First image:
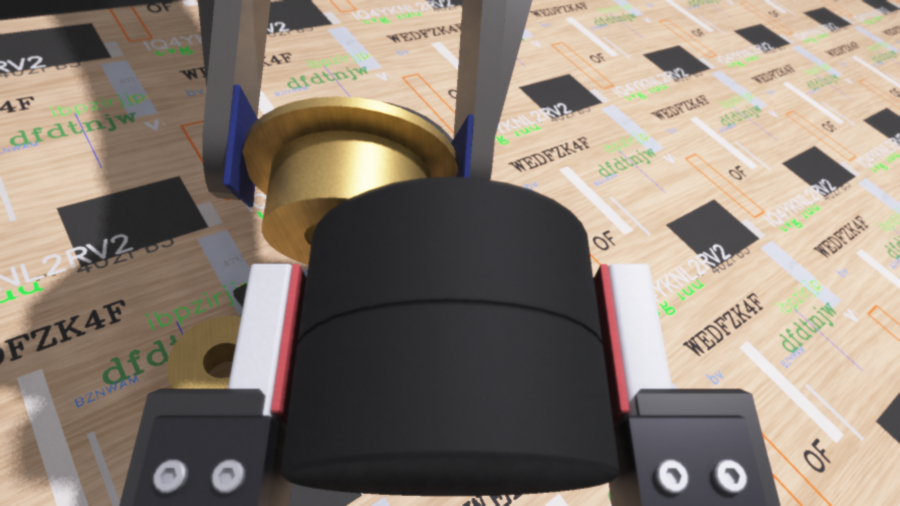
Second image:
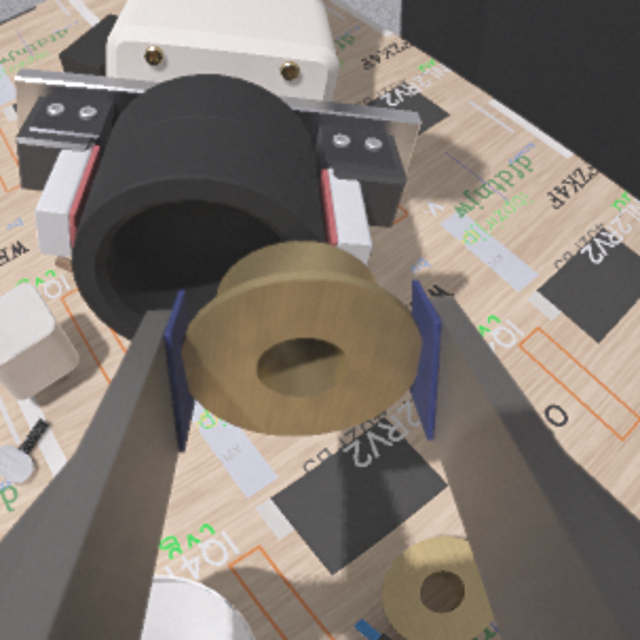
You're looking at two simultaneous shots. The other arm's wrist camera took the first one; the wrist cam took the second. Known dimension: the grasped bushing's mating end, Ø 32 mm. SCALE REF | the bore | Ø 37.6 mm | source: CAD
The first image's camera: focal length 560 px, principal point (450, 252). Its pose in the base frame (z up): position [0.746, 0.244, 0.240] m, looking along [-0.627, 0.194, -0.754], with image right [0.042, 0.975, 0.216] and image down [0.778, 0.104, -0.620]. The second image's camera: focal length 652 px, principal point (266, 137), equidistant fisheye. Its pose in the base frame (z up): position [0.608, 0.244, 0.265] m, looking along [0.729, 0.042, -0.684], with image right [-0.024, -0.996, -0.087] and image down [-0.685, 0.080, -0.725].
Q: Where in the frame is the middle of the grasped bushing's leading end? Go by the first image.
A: (347, 239)
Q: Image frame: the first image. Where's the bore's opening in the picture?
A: (449, 255)
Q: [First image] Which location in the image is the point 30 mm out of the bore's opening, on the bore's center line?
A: (449, 132)
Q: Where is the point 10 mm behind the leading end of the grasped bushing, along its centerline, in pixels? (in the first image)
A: (351, 195)
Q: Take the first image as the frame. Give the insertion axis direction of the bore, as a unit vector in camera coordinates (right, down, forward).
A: [0.00, 0.88, -0.47]
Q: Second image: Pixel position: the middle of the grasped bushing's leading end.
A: (297, 304)
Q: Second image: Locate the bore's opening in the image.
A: (198, 281)
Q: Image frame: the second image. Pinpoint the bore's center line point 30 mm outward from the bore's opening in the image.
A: (186, 407)
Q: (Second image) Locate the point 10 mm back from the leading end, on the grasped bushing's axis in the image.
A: (300, 341)
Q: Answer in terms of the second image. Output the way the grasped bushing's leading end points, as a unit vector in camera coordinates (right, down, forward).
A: [-0.01, -0.49, 0.87]
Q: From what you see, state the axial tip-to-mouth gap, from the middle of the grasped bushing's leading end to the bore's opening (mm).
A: 3.6
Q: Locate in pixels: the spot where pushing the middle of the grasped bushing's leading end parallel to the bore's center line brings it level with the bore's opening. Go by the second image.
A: (296, 291)
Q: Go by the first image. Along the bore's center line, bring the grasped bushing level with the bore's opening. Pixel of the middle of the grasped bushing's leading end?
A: (346, 256)
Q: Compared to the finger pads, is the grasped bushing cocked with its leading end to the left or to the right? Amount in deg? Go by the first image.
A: 1° right
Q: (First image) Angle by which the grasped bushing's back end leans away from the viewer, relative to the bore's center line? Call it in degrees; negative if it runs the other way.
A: -3
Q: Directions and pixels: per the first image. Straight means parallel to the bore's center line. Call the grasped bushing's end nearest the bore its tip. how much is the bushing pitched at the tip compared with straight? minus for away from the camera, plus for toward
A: -3°
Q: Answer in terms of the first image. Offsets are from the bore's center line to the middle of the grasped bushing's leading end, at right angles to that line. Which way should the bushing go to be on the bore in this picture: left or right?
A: right
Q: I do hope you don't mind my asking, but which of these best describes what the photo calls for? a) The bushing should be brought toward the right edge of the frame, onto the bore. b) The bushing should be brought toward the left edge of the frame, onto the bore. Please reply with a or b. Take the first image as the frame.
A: a
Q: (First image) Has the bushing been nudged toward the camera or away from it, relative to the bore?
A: Away from it
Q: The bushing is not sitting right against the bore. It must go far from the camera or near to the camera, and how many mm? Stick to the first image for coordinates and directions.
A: Near to the camera, by 2.3 mm.
